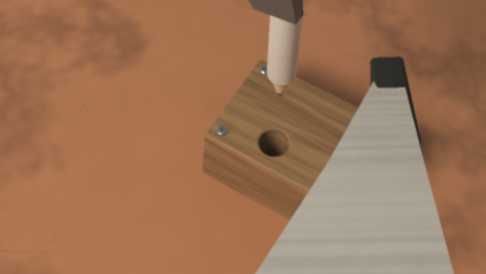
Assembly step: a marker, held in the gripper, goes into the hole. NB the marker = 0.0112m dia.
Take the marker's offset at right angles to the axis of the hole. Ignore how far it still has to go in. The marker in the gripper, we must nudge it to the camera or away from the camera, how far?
Away from the camera, 3.6 mm.
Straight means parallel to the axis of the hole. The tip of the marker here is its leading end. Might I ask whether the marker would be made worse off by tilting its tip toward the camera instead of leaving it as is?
No
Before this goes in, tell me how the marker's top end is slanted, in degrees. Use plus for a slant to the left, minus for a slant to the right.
+3°
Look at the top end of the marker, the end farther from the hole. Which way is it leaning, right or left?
Left
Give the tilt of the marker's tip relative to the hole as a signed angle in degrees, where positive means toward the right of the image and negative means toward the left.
+3°
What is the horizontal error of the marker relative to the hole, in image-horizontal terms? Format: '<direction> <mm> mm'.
left 1.4 mm
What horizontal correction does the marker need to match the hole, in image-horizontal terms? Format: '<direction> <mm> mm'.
right 1.4 mm
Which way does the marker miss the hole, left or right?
left
